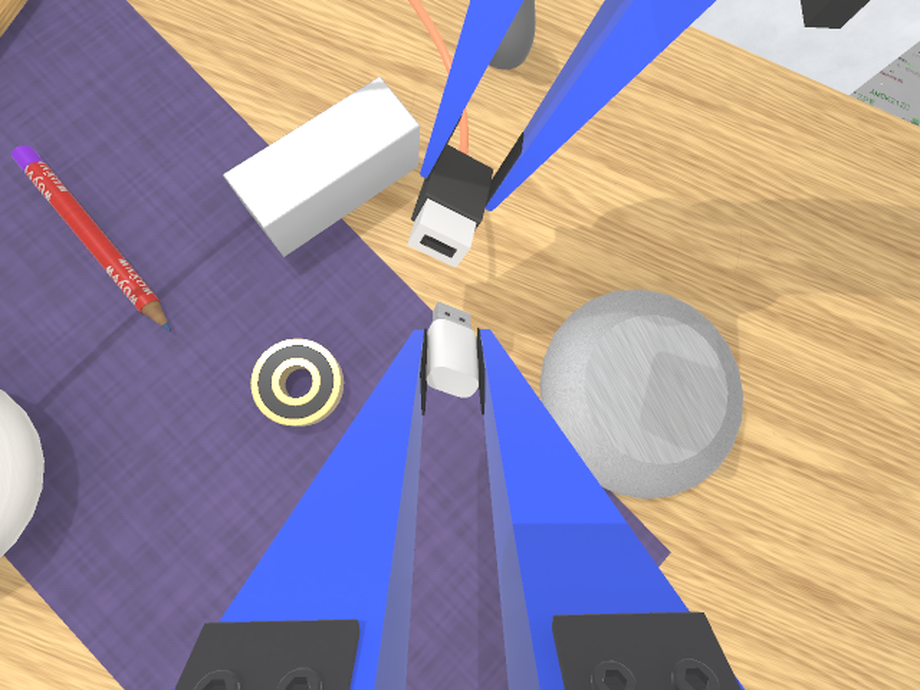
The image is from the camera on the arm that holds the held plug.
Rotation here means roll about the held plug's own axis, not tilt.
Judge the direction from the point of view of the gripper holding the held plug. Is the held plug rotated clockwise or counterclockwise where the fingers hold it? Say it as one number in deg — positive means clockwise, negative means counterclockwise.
26

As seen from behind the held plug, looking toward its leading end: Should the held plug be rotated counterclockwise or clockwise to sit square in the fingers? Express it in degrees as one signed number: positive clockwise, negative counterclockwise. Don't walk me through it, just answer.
-26
